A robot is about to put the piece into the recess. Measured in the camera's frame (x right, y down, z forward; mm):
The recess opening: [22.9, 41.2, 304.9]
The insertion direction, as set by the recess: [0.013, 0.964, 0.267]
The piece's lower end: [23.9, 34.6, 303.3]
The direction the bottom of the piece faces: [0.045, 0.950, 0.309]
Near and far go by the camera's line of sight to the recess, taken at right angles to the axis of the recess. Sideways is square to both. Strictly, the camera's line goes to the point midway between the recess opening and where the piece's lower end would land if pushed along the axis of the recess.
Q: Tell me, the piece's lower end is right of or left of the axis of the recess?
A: right
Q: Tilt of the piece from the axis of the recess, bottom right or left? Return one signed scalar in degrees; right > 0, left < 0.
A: 2
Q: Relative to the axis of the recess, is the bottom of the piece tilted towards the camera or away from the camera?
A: away
